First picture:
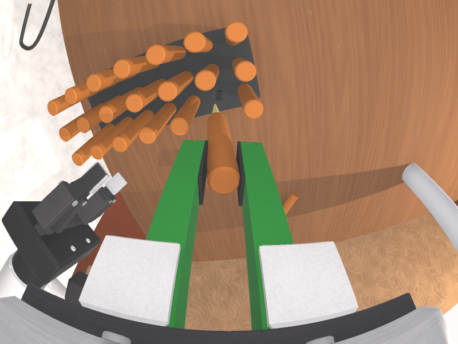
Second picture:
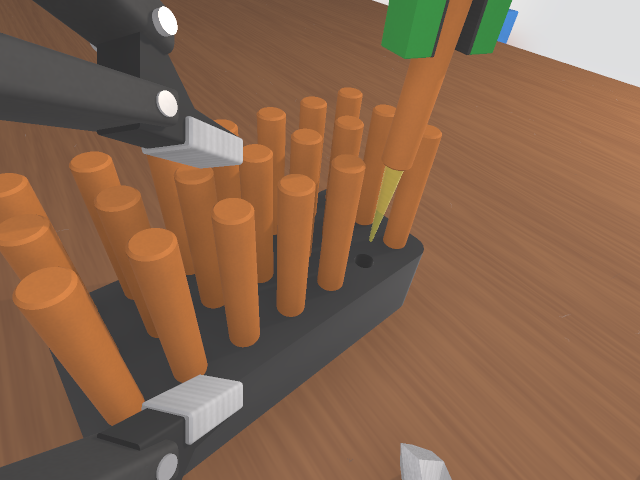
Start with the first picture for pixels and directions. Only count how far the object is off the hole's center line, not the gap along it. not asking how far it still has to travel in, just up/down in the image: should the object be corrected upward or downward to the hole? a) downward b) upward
b

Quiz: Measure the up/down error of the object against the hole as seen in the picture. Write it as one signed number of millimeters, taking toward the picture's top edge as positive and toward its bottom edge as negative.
-4.2 mm

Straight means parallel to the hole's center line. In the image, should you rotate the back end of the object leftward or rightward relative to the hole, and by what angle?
Leftward, 5°

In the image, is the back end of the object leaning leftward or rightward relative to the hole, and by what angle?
Rightward, 5°

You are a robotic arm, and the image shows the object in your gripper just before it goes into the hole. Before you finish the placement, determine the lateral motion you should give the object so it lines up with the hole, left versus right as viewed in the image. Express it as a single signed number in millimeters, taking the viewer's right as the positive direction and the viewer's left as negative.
+2.9 mm
